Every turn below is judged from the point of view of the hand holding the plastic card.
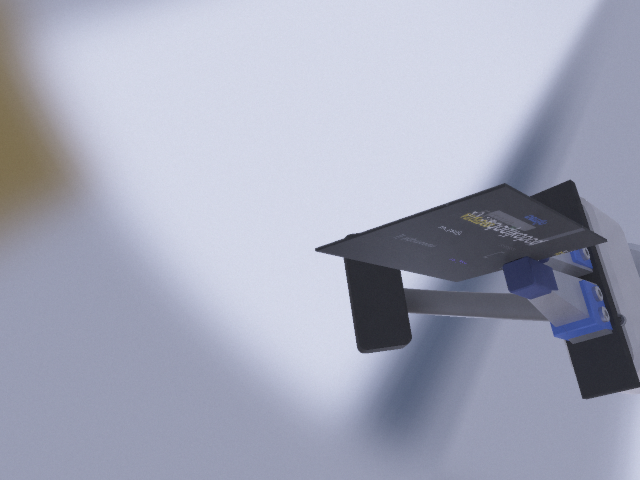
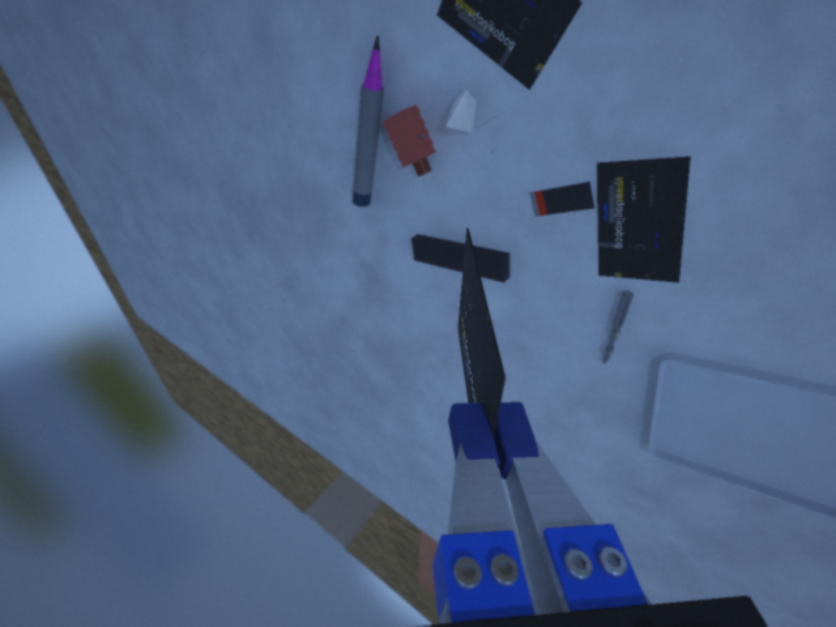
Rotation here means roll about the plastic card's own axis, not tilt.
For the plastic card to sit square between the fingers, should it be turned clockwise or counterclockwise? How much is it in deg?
4 degrees clockwise

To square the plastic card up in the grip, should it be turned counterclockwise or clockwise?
clockwise
